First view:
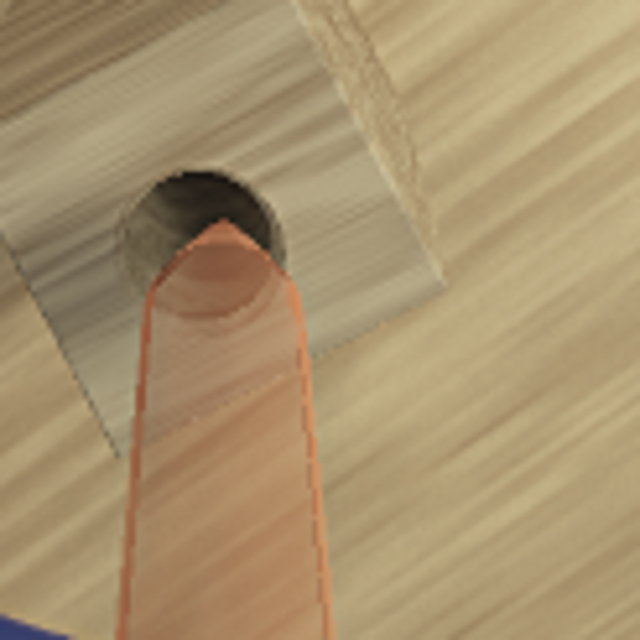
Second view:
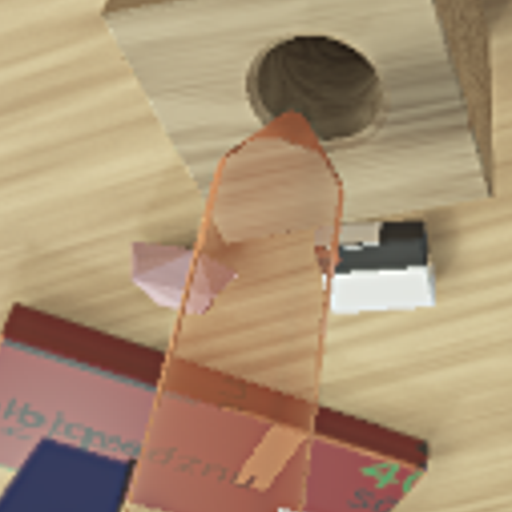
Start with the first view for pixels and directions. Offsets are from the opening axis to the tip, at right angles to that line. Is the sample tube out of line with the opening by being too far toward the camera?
Yes
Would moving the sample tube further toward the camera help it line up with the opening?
No
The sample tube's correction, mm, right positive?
-2.6 mm
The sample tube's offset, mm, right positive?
2.6 mm
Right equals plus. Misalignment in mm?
2.6 mm
